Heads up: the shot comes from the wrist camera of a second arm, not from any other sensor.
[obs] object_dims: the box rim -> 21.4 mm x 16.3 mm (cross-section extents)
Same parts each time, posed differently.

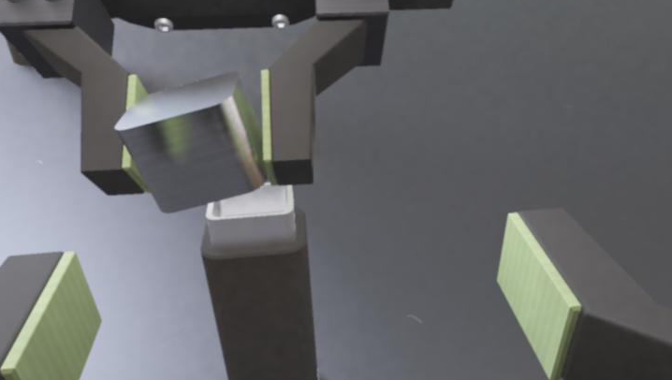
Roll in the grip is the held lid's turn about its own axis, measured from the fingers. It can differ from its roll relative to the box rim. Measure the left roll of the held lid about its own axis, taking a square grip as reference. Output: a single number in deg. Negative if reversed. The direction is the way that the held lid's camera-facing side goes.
1
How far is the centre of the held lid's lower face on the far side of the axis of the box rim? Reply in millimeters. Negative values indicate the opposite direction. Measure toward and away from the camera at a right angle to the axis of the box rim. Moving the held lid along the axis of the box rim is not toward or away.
-8.5
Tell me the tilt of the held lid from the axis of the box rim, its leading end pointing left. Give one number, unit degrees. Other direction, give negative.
-13
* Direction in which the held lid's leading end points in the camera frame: [0.24, 0.82, 0.53]

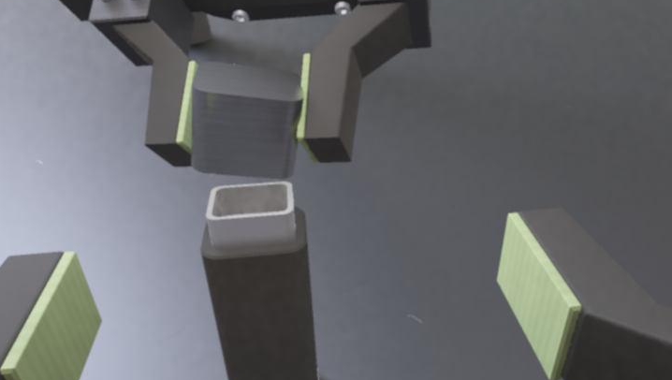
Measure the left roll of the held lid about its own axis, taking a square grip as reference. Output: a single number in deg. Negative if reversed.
-16
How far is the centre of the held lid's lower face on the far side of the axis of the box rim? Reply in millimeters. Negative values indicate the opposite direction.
4.6
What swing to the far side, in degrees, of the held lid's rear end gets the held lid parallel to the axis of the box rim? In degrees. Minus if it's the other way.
3
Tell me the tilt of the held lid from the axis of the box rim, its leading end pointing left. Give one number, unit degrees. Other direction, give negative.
10
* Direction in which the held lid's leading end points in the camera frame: [-0.18, 0.84, 0.52]

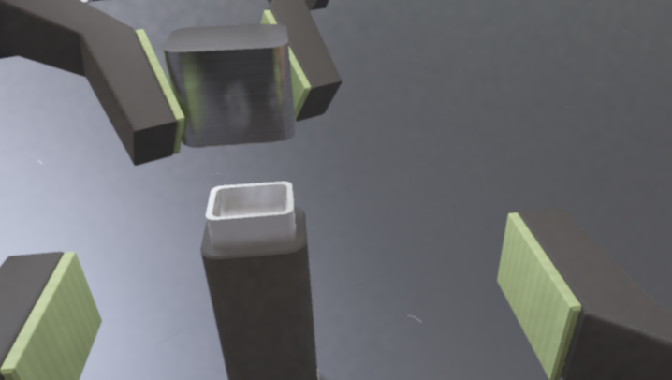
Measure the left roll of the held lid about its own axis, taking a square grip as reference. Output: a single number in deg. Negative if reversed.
27
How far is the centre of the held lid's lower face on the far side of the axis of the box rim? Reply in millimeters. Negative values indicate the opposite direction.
-3.4
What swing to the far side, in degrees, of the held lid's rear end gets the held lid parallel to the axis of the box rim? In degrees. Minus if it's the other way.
0
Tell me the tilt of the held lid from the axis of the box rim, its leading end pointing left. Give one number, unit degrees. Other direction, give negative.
0
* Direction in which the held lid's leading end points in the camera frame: [0.00, 0.85, 0.53]

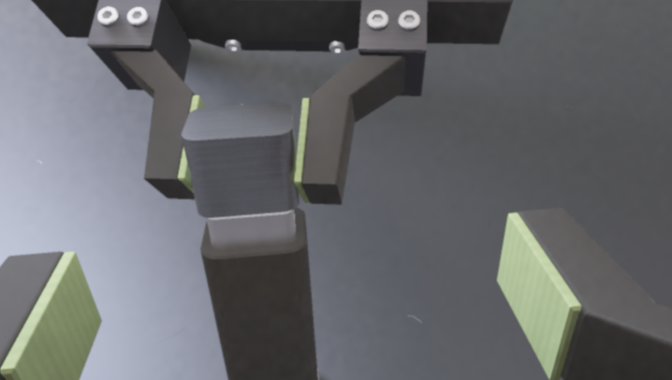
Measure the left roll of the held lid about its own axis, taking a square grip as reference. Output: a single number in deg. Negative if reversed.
-12
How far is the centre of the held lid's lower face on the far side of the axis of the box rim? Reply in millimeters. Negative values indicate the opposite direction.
-0.4
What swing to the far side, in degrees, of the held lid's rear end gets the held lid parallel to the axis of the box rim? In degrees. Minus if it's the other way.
0
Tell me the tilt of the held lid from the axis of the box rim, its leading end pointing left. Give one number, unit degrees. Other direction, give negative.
0
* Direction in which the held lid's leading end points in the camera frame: [0.01, 0.85, 0.53]

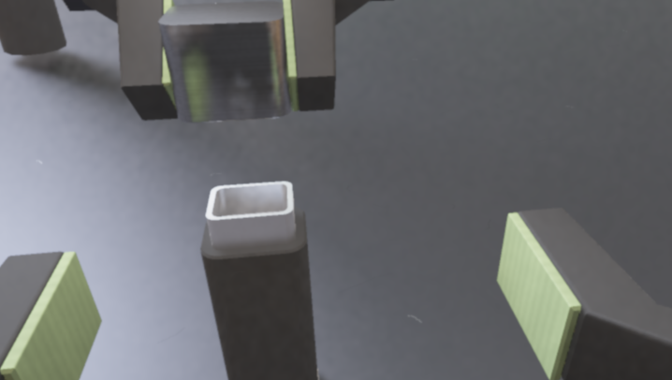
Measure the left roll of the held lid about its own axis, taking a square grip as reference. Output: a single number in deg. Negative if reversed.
0
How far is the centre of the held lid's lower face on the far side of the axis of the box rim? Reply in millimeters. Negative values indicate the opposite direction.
0.0
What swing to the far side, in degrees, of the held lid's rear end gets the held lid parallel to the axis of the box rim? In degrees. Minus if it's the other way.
0
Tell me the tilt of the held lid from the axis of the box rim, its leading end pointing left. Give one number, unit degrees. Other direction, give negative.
0
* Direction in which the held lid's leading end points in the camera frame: [0.00, 0.85, 0.53]

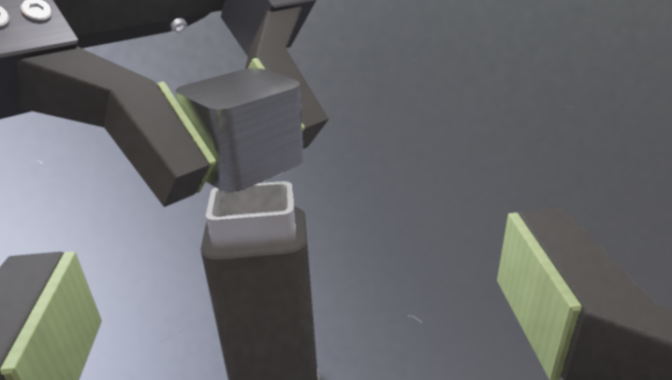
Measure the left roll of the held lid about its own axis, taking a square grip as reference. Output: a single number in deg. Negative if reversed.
0
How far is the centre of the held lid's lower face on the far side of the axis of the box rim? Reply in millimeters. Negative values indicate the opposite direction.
2.5
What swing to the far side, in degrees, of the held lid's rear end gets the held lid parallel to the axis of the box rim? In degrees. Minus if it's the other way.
0
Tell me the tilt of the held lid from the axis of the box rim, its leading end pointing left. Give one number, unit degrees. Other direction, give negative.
1
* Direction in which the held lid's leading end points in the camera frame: [-0.02, 0.85, 0.52]

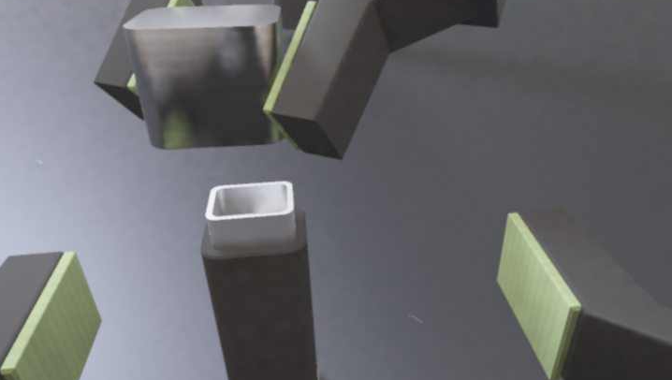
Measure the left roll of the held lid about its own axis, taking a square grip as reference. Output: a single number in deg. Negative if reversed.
-29
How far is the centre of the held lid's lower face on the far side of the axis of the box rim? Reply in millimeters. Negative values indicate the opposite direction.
-21.7
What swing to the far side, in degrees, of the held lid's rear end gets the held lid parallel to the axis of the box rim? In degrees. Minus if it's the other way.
-2
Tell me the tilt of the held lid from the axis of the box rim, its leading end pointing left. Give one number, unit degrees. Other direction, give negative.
0
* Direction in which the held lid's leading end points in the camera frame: [0.01, 0.87, 0.49]

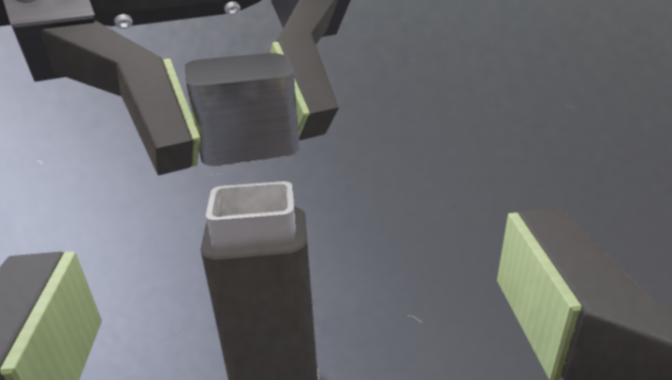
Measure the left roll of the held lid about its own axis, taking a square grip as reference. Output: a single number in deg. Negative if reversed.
14
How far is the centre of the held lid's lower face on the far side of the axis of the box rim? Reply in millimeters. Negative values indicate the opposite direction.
9.1
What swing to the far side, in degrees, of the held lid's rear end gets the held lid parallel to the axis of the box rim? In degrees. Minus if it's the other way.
0
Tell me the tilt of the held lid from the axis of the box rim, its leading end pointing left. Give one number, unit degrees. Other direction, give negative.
0
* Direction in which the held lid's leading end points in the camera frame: [0.00, 0.85, 0.53]
